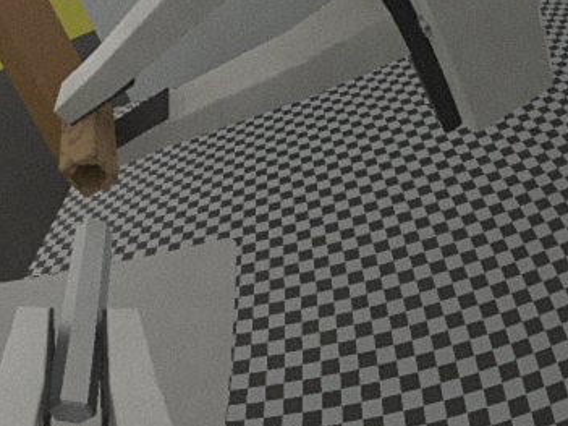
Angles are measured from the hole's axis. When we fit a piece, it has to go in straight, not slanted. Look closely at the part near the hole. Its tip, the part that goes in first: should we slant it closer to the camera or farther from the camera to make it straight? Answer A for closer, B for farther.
A

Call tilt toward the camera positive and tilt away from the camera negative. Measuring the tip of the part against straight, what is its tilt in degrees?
-8°

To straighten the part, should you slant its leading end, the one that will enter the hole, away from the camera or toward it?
toward

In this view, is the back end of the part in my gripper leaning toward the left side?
Yes

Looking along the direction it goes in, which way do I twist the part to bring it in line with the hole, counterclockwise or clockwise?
Twist it 12° counterclockwise.

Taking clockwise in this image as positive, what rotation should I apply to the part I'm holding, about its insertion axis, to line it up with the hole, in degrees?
-12°

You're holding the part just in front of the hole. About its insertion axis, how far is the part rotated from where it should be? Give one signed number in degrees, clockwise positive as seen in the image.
+12°

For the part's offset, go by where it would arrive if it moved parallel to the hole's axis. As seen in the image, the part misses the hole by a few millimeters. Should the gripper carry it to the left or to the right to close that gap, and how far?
To the left, 1.1 mm

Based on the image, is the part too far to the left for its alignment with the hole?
No

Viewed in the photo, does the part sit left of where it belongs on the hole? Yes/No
No

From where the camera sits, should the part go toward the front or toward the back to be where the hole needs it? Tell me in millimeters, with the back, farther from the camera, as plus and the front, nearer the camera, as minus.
-4.3 mm

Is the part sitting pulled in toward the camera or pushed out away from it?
Pushed out away from the camera, 4.3 mm.

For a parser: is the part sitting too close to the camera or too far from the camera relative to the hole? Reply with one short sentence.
It is too far from the camera.
